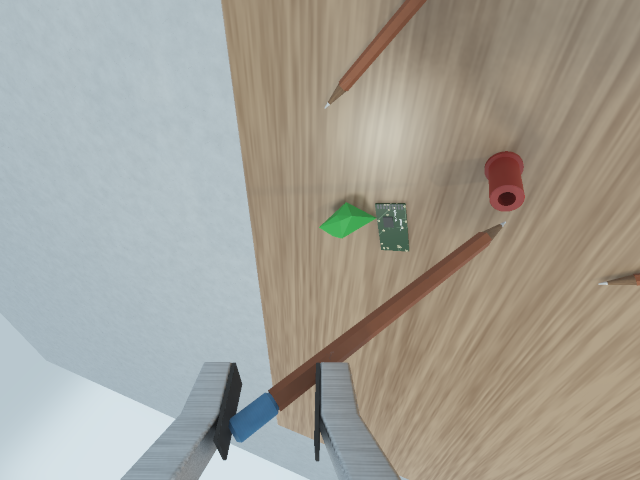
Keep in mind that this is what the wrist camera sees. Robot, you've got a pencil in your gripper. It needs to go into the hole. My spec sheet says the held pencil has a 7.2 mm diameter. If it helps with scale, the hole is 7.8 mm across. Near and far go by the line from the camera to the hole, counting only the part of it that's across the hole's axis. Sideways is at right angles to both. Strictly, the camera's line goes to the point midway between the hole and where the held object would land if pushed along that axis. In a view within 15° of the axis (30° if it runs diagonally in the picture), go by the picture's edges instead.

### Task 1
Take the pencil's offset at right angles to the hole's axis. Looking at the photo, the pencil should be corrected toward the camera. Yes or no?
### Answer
Yes
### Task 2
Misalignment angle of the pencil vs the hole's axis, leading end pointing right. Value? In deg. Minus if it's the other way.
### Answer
31
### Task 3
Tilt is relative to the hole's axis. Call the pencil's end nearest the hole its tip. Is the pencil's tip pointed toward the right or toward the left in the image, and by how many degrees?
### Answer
Toward the right, 31°
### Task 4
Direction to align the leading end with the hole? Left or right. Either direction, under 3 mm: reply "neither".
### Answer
neither
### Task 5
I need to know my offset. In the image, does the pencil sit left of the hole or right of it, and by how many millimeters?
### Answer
Left of it, 1.6 mm
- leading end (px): (505, 222)
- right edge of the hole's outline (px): (516, 197)
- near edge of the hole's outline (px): (506, 192)
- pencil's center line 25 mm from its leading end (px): (473, 246)
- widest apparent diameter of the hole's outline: 18 px
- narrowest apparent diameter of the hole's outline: 14 px
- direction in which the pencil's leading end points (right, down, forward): [0.79, -0.45, 0.43]
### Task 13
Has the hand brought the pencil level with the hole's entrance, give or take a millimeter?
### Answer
no
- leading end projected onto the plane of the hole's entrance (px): (503, 206)
